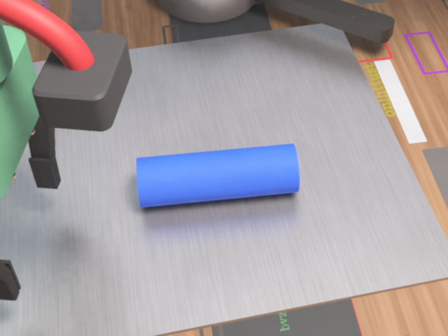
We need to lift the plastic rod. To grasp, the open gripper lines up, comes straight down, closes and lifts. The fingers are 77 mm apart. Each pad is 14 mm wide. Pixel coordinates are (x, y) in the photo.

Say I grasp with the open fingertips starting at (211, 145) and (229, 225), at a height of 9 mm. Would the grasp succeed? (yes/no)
yes
